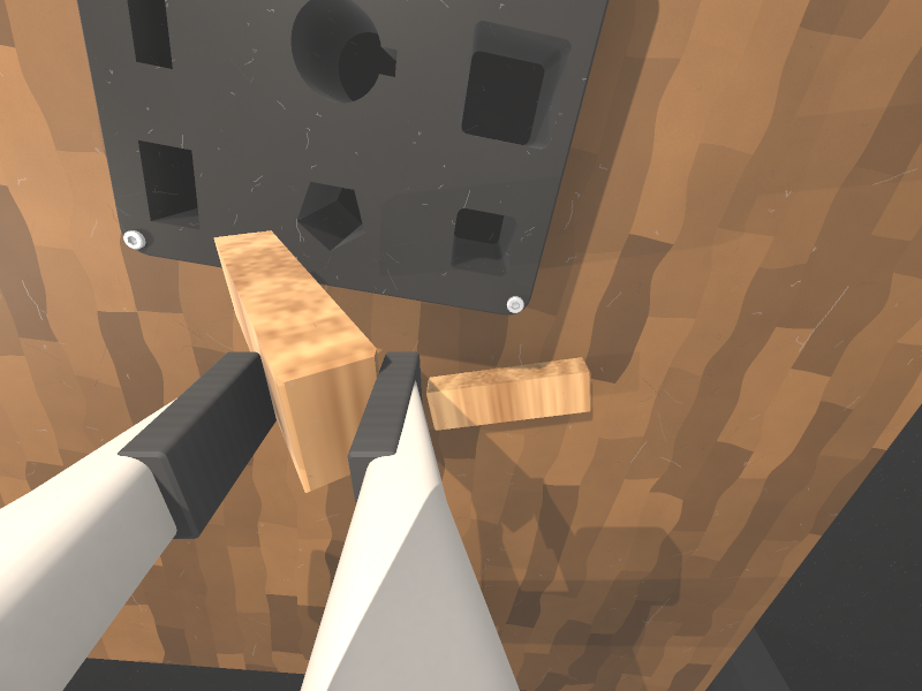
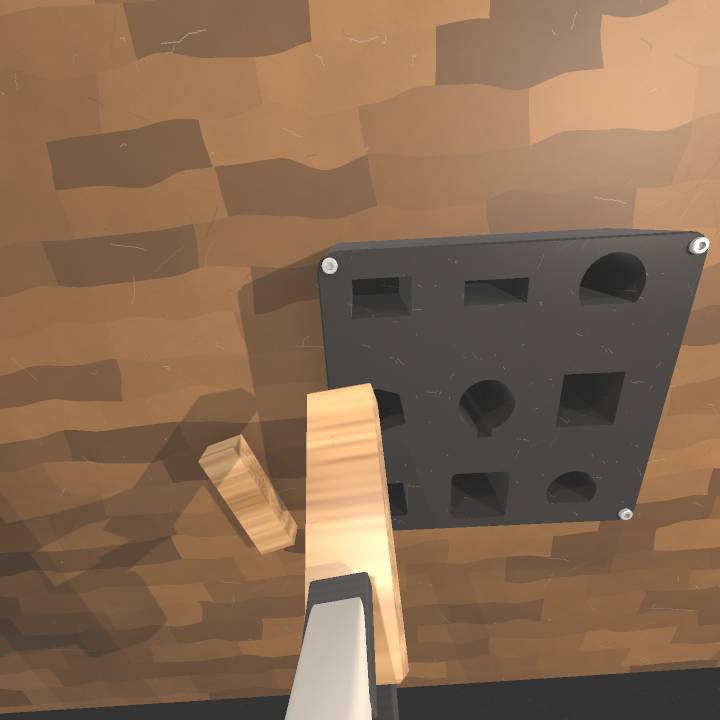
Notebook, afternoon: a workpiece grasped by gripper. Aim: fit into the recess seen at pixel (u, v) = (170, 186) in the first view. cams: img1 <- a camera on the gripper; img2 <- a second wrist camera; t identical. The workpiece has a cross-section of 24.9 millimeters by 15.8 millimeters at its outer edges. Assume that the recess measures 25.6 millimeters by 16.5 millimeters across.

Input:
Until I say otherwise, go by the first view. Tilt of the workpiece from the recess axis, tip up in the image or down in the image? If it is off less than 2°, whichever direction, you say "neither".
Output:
up
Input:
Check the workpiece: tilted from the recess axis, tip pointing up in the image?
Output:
yes
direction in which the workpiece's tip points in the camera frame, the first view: [-0.54, -0.43, 0.72]
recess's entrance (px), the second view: [381, 298]
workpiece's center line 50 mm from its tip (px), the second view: [351, 533]
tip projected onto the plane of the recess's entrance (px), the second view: [344, 376]
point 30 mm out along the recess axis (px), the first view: [100, 199]
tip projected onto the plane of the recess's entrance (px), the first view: [278, 256]
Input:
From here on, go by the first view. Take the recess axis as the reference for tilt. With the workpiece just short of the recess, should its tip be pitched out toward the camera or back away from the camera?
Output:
Out toward the camera
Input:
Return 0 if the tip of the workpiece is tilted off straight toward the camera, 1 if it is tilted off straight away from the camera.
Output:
1
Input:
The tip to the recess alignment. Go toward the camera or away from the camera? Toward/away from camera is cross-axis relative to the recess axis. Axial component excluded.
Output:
away
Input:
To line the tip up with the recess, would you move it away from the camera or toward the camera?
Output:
away
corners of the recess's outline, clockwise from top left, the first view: [137, 140], [191, 150], [200, 229], [150, 221]
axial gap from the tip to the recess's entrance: 20 mm
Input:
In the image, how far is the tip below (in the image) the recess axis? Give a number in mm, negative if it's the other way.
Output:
32
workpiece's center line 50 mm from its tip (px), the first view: [290, 338]
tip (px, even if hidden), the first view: [252, 272]
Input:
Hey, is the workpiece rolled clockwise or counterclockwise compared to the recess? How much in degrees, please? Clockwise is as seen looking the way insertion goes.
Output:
counterclockwise, 10.2°
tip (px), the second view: [343, 396]
